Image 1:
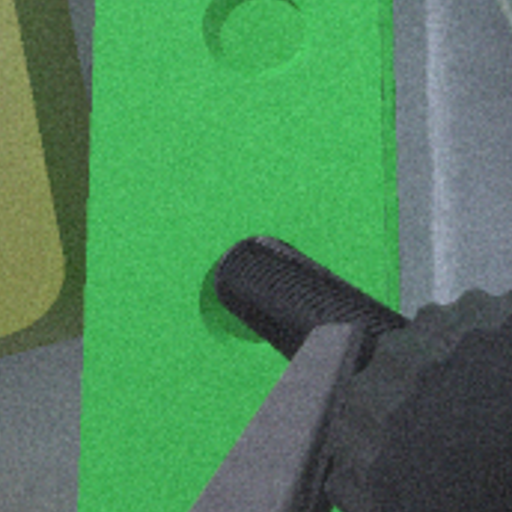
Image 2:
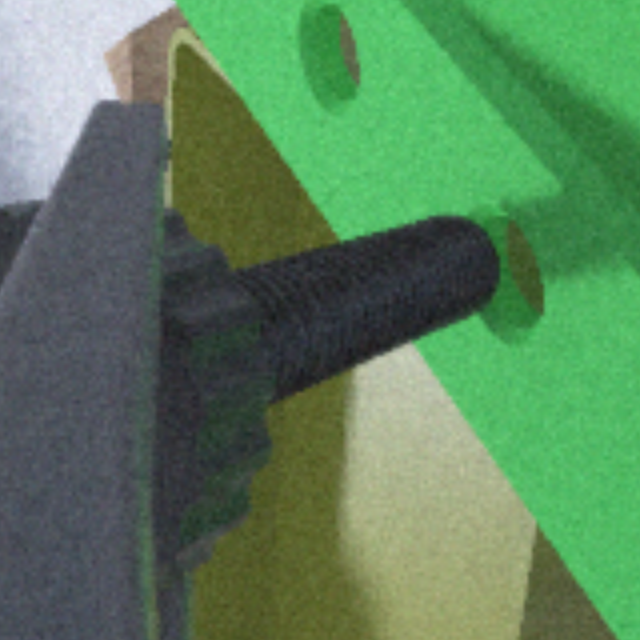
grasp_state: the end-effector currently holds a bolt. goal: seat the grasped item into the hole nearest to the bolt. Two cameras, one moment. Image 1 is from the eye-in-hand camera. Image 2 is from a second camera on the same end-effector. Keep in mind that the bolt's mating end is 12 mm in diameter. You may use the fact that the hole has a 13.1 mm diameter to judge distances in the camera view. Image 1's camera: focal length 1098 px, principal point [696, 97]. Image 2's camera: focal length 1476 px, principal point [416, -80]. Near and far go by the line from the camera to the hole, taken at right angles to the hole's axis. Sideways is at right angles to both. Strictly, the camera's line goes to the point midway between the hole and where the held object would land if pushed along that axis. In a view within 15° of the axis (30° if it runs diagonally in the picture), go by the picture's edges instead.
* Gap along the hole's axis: 4.4 mm
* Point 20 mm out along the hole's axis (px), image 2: [347, 326]
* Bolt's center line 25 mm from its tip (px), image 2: [349, 302]
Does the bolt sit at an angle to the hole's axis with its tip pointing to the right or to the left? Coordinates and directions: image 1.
Left
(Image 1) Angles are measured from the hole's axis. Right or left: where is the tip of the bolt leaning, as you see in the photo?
left
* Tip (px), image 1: [255, 274]
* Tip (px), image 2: [454, 265]
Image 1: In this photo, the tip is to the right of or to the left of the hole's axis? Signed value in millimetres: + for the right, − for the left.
0.0
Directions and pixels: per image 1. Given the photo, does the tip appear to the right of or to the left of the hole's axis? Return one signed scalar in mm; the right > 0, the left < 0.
0.0
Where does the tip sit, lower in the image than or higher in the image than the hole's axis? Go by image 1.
Higher
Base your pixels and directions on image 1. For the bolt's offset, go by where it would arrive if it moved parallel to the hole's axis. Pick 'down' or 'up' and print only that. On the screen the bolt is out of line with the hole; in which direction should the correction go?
down
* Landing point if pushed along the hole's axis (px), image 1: [260, 276]
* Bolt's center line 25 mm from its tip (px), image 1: [322, 323]
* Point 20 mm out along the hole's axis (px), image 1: [232, 289]
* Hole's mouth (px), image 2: [500, 275]
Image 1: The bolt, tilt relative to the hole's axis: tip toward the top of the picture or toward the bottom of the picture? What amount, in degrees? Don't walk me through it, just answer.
Up, 17°
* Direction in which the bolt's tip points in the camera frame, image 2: [0.43, 0.07, 0.90]
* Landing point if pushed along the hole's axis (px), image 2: [486, 255]
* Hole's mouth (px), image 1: [258, 297]
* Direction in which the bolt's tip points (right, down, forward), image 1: [-0.64, -0.12, 0.76]
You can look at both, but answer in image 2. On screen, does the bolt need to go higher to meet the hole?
No
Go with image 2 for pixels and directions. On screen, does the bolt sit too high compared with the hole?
Yes
